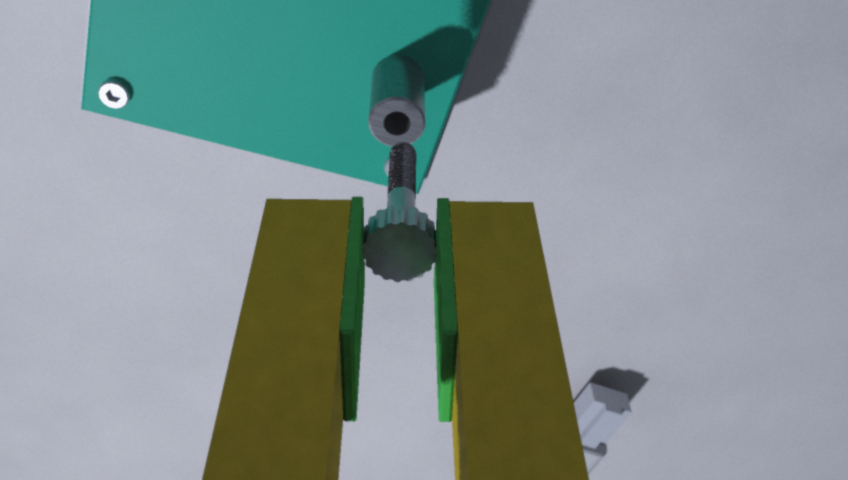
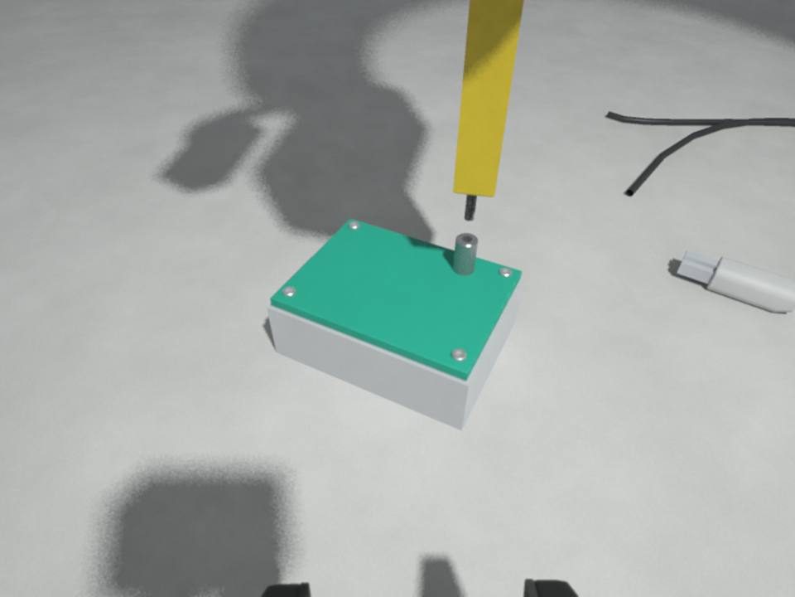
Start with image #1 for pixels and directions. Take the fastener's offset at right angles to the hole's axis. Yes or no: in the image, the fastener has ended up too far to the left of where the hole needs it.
No
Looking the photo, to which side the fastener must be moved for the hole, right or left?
Left
